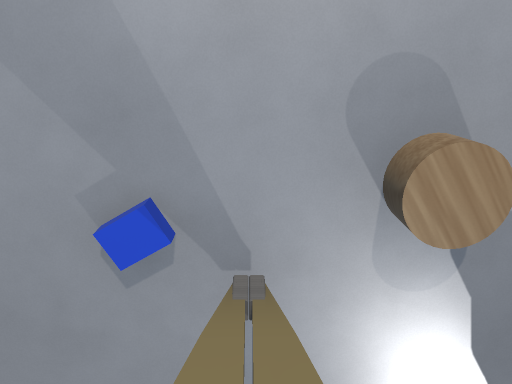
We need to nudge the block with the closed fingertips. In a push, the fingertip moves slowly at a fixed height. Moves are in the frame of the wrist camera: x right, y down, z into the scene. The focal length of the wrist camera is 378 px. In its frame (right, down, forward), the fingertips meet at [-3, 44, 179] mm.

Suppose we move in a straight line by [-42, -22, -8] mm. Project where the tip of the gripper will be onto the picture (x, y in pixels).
[156, 240]

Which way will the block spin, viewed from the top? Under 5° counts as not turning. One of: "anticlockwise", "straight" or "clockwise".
anticlockwise

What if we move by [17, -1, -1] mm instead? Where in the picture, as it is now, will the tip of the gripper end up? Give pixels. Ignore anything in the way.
[284, 282]

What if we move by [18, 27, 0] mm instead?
[286, 341]
